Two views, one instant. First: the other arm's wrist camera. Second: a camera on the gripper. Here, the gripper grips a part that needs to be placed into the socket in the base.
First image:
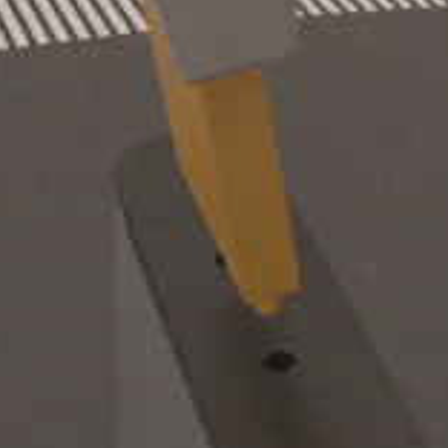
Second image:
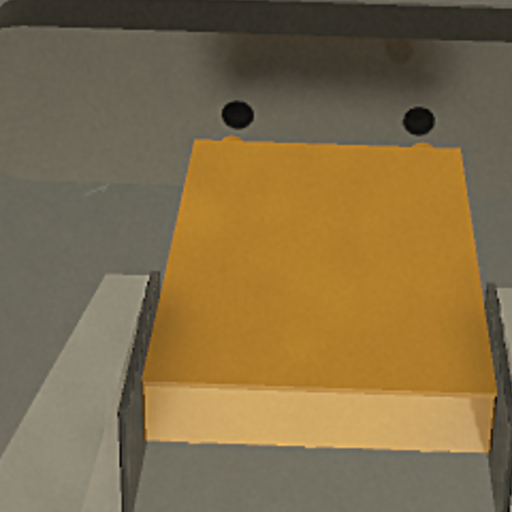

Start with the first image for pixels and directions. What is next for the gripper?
It's lined up and straight, so push it straight in.
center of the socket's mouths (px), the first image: (253, 306)
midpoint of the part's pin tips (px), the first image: (243, 255)
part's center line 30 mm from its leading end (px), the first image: (212, 104)
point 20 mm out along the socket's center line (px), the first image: (234, 212)
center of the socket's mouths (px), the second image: (328, 118)
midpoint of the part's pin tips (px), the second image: (327, 149)
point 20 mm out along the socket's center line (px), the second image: (326, 176)
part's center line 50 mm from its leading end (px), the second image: (321, 330)
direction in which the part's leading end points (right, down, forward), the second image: [0.02, -0.42, 0.91]
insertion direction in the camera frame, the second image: [0.02, -0.42, 0.91]
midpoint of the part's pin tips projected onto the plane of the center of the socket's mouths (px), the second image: (328, 118)
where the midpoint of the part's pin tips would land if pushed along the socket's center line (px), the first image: (253, 306)
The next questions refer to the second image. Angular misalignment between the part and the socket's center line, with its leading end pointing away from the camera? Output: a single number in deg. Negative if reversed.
0.0
